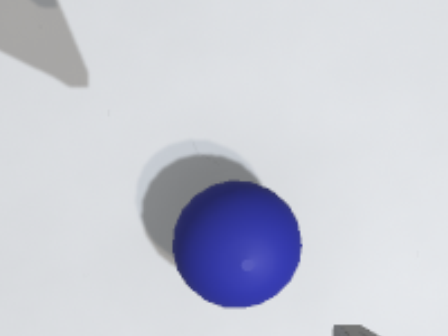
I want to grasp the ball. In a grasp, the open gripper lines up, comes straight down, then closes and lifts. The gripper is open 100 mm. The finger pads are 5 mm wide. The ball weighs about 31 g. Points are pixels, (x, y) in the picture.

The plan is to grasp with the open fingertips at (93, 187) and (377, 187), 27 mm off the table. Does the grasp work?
No
